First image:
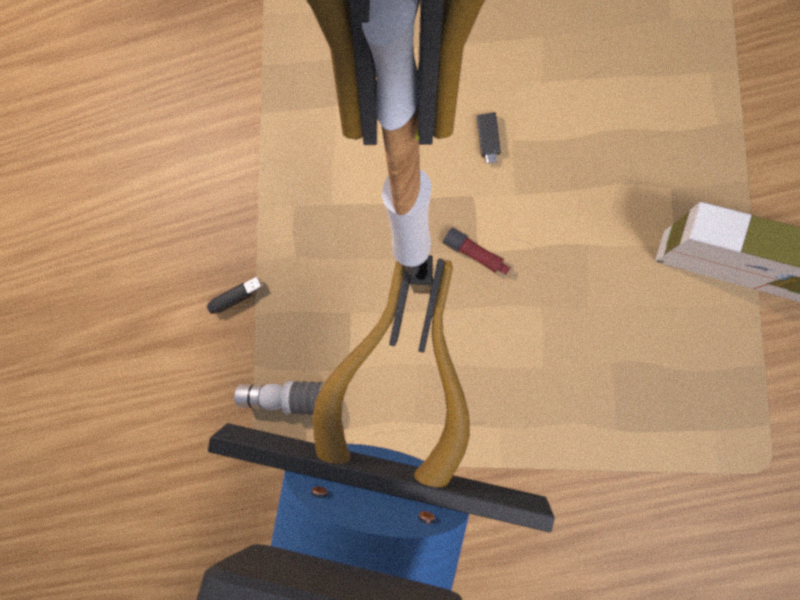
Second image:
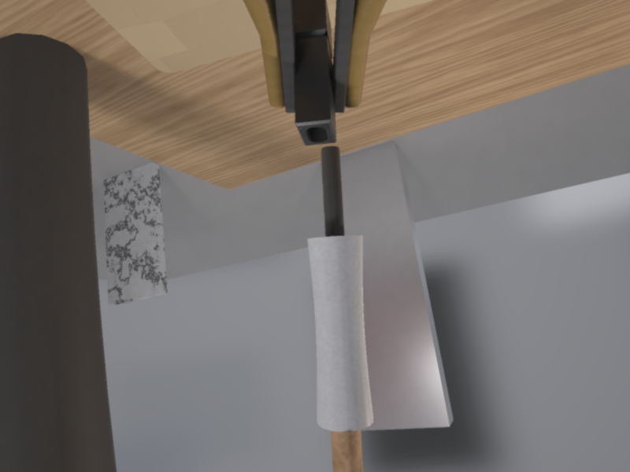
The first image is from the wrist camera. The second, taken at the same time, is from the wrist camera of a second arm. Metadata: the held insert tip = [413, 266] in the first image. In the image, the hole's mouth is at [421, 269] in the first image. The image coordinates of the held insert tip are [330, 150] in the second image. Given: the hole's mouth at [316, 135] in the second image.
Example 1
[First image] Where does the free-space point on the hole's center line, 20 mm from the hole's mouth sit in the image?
[418, 258]
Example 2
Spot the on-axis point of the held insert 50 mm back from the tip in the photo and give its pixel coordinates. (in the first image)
[406, 187]
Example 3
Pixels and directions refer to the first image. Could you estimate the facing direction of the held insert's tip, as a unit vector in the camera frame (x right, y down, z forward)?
[0.05, 0.27, 0.96]
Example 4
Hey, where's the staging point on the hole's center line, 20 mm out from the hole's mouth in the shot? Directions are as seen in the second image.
[320, 240]
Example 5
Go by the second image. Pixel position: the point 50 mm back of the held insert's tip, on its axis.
[345, 427]
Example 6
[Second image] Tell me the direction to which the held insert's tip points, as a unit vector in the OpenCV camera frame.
[-0.05, -1.00, 0.05]
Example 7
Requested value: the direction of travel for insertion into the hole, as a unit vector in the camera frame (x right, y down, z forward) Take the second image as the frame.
[-0.03, -0.97, 0.22]
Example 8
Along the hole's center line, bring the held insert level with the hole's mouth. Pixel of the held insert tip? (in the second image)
[329, 134]
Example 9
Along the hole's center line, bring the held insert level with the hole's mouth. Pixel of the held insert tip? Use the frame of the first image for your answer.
[413, 267]
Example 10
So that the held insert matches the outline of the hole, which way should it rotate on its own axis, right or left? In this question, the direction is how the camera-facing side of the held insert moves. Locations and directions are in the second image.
Left
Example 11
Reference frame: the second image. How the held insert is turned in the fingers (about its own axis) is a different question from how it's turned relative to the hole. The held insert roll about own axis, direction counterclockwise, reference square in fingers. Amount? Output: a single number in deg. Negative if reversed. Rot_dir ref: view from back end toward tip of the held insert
-14.3
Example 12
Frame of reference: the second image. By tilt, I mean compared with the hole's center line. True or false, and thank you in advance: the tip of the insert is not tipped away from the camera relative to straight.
True
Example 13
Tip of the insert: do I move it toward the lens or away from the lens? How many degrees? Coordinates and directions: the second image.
Away from the lens, 10.0°
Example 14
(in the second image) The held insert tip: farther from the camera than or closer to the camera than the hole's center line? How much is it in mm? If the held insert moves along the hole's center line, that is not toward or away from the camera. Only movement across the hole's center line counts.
0 mm
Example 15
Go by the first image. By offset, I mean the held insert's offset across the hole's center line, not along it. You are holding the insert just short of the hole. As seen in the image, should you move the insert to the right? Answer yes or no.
Yes
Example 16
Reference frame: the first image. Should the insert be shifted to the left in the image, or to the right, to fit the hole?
It should be shifted to the right.
